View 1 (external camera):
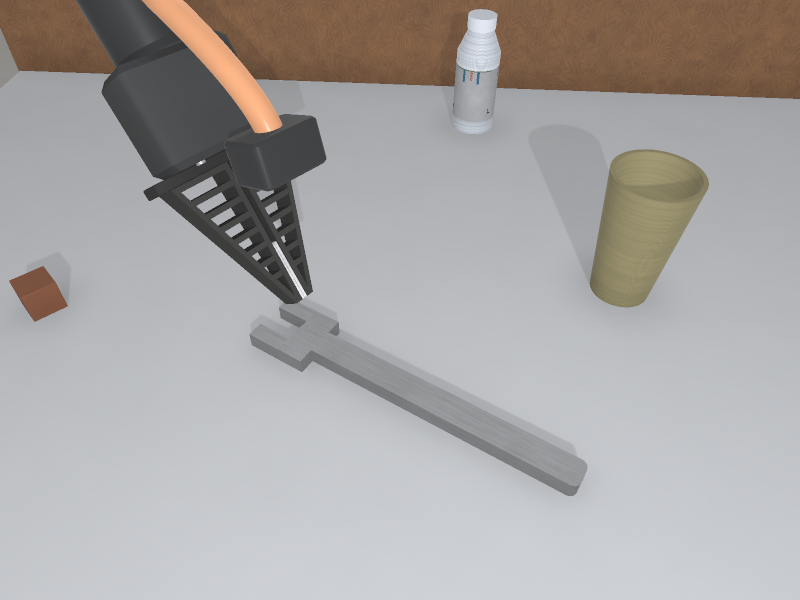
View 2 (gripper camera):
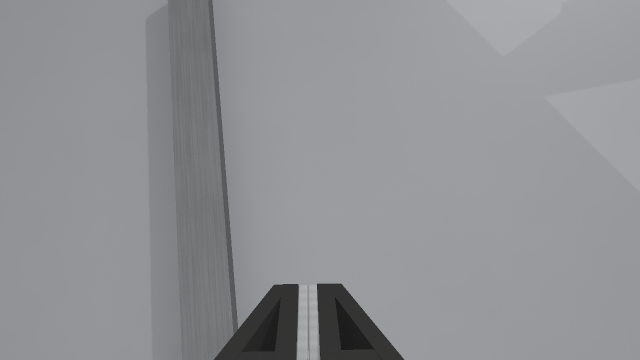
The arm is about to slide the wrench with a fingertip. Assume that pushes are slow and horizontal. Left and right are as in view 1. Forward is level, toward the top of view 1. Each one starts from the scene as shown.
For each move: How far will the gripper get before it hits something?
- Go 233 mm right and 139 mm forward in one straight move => About 241 mm
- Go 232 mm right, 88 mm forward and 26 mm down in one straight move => About 237 mm
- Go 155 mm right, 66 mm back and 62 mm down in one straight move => All the way
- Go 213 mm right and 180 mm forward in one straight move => All the way
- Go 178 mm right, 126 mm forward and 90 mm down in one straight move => All the way
